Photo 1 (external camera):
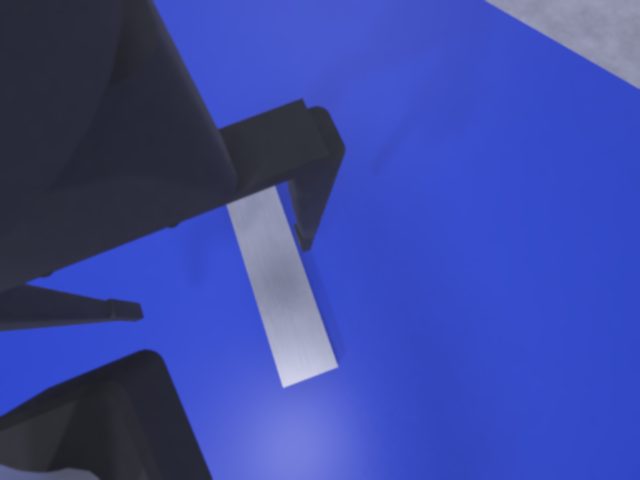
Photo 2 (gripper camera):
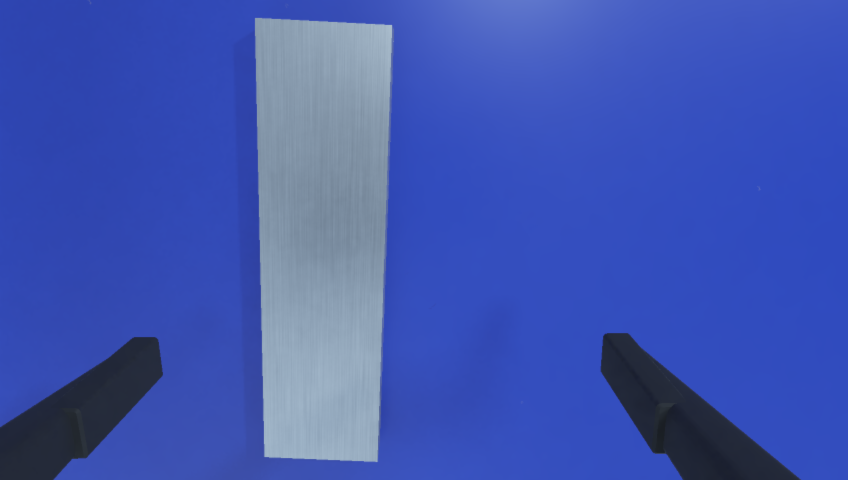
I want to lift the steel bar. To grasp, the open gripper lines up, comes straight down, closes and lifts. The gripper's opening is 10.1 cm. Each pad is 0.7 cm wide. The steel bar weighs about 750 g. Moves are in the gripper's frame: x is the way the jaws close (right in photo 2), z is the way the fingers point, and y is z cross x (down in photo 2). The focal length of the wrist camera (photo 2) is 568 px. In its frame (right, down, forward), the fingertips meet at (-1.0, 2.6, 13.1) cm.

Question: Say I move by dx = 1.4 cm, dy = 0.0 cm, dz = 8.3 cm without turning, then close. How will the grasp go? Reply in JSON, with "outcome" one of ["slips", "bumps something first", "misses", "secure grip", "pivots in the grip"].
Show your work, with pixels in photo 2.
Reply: Open fingertips: (299, 257) and (571, 255)
Their height above the table: 0.8 cm
Way in: a finger hits the steel bar at (280, 249).
Answer: {"outcome": "bumps something first"}
